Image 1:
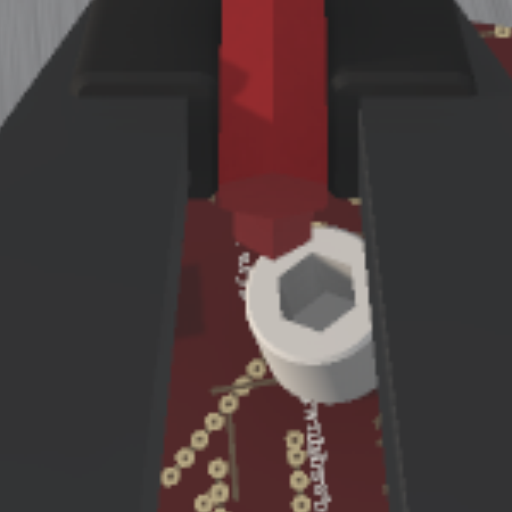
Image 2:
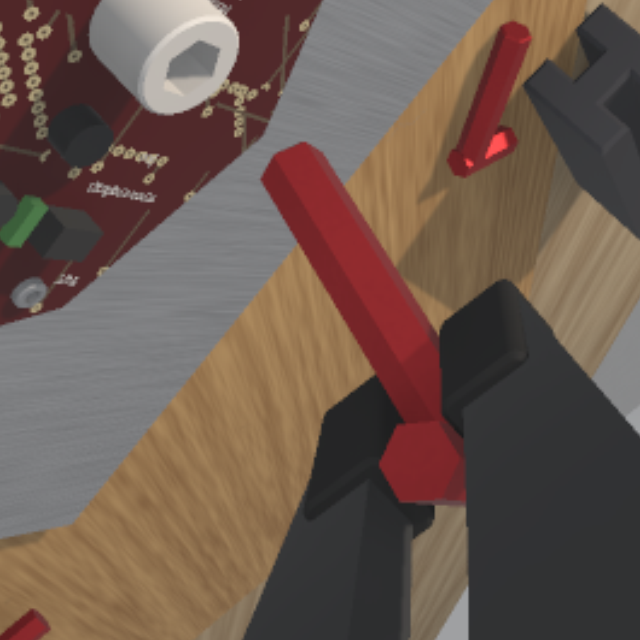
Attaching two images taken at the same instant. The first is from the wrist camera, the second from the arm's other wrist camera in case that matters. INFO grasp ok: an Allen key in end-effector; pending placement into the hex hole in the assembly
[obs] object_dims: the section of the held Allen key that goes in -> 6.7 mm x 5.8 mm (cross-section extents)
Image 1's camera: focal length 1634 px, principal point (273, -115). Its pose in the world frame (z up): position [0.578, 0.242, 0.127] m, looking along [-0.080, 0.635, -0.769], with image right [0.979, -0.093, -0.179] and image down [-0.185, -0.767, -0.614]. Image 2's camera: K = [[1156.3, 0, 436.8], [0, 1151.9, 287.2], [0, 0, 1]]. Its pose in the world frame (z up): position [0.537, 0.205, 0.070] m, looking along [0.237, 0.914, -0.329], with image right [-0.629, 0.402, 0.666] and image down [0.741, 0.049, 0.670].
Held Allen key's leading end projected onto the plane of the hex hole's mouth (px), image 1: (308, 311)
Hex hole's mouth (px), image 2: (192, 68)
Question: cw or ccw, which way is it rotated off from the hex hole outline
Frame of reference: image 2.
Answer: cw
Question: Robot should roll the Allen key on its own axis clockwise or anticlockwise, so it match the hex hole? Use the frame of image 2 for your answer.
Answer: anticlockwise
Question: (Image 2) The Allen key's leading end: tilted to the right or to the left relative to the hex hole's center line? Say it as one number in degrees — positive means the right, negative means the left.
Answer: +11
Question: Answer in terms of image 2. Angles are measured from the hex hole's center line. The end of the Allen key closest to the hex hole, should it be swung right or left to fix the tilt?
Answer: It should be swung left.
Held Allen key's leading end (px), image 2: (289, 162)
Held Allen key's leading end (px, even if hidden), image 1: (273, 220)
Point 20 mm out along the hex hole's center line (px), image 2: (314, 192)
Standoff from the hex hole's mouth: 16.7 mm
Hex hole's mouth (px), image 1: (316, 291)
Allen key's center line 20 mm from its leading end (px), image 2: (389, 324)
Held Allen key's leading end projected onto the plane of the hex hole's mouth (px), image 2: (186, 58)
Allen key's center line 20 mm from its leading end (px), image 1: (273, 109)
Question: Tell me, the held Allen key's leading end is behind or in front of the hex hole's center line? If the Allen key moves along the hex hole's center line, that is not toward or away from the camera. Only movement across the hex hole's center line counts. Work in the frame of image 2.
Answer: In front
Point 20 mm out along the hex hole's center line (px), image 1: (274, 179)
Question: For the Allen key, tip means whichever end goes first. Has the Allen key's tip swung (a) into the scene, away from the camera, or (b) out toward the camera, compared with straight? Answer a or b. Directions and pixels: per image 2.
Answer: a
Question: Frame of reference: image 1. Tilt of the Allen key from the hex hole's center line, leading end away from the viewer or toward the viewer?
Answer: Away
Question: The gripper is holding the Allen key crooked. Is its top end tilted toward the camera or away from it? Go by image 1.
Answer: toward
